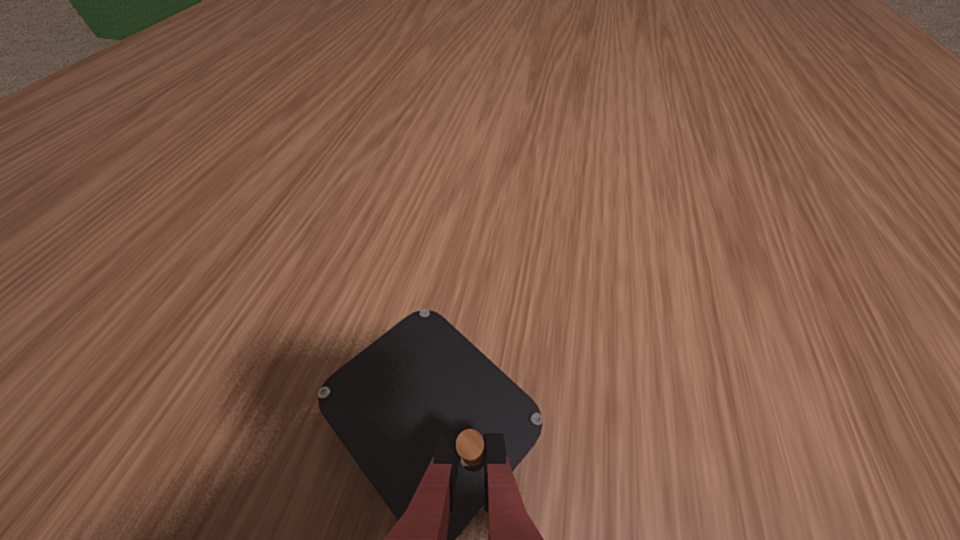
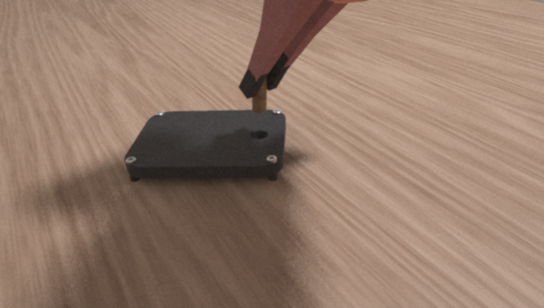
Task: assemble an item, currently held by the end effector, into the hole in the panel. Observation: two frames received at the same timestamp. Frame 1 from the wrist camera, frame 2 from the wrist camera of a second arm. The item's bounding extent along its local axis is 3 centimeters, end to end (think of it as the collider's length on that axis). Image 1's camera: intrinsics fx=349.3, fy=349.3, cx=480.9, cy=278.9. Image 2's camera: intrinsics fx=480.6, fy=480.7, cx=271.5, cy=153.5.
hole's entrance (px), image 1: (473, 456)
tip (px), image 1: (472, 453)
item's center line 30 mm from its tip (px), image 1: (469, 444)
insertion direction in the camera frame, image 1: [0.00, 0.59, 0.81]
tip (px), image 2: (259, 109)
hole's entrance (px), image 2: (259, 134)
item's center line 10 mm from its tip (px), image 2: (259, 92)
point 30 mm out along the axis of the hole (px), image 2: (256, 84)
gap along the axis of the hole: 16.1 mm
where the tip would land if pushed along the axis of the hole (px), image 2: (260, 135)
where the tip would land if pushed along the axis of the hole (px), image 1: (473, 461)
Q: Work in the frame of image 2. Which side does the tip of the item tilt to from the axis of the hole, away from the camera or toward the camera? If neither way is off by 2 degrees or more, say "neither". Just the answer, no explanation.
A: away
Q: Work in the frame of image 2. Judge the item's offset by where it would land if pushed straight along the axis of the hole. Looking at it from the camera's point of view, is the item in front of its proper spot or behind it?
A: front
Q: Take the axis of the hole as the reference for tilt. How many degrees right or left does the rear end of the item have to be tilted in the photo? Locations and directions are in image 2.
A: 3° left.
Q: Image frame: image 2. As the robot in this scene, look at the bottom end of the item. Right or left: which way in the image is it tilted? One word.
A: left
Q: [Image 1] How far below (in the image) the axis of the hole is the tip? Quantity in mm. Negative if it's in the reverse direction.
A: 1.5
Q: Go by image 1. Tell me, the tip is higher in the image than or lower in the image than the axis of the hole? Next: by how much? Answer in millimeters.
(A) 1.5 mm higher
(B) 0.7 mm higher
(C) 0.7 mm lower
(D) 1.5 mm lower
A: D
